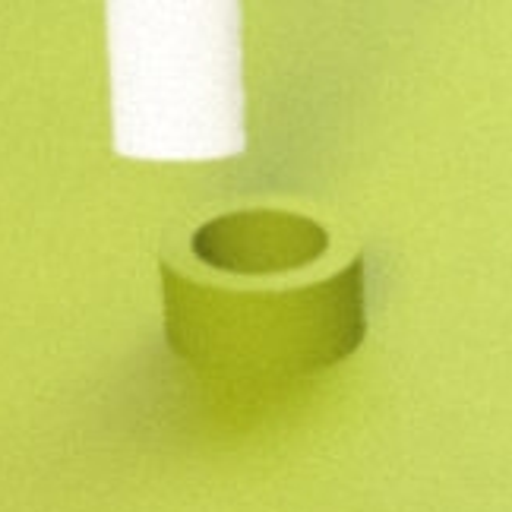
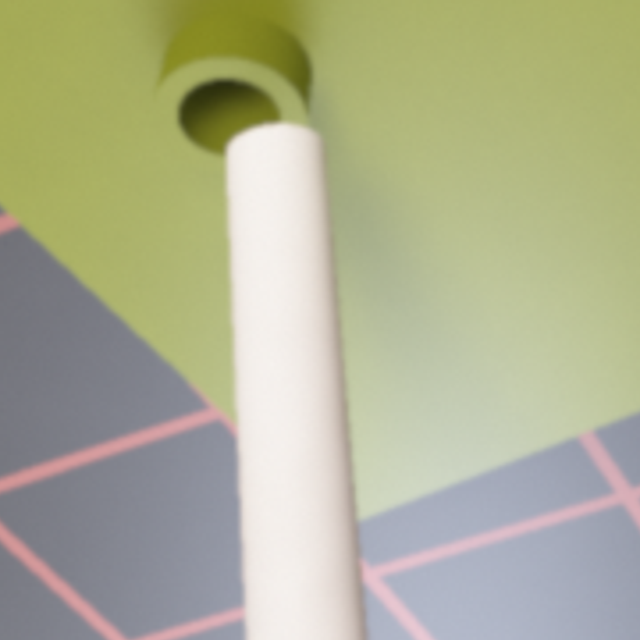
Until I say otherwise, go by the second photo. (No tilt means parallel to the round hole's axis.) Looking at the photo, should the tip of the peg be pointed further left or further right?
It should be pointed further right.
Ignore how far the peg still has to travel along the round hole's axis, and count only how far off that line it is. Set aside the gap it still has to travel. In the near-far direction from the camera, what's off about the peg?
It's too near the camera.
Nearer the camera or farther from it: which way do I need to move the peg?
Farther from it.
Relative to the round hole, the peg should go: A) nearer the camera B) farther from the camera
B
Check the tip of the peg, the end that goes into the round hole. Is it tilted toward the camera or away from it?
Toward the camera
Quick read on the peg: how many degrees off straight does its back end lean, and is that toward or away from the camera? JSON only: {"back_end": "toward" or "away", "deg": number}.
{"back_end": "away", "deg": 14.7}
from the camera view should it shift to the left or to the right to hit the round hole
to the left
